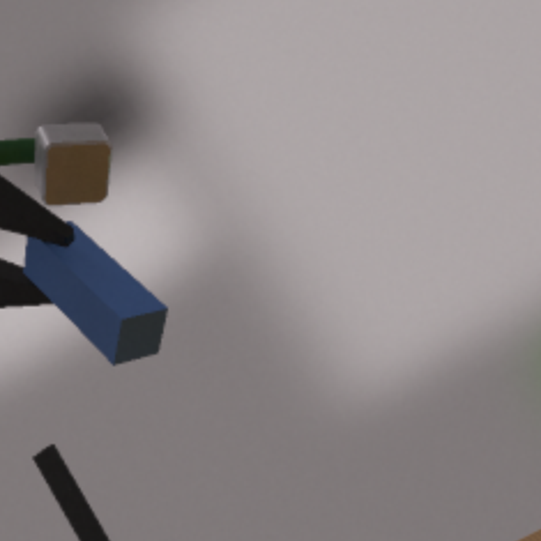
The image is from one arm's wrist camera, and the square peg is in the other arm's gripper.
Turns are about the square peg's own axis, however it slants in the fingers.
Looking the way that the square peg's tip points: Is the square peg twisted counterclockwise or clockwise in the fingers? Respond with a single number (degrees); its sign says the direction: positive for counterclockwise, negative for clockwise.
9.8
